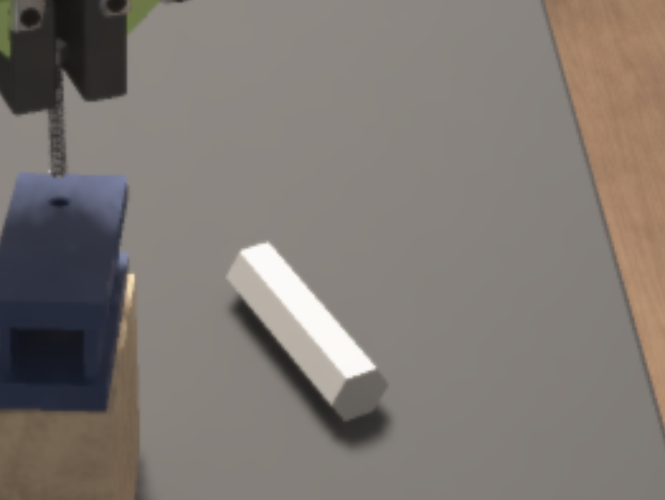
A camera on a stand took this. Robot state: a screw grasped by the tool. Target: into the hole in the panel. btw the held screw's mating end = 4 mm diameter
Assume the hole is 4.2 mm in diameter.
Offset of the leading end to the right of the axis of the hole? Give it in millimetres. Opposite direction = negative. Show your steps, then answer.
Leading end at [58, 174], hole at [59, 201]
Gap along the axis ≈ 7.0 mm
Pushed straight in, it lands at [59, 201]
Its miss has a component of 0.1 px left
Scale that way ≈ 4.32 px/mm
Offset = 0.1 / 4.32 = 0.0 mm
Final answer: 0.0
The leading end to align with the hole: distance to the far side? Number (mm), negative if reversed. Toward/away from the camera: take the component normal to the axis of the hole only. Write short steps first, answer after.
Leading end at [58, 174], hole at [59, 201]
Gap along the axis ≈ 7.0 mm
Pushed straight in, it lands at [59, 201]
Its miss has a component of 0.1 px to the far side
Scale that way ≈ 1.92 px/mm
Offset = 0.1 / 1.92 = 0.1 mm
Final answer: -0.1
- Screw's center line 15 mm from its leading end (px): [56, 116]
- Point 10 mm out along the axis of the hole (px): [58, 162]
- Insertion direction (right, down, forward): [-0.03, 0.88, 0.47]
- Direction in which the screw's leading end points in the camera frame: [-0.02, 0.86, 0.51]
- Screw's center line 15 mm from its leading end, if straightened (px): [57, 115]
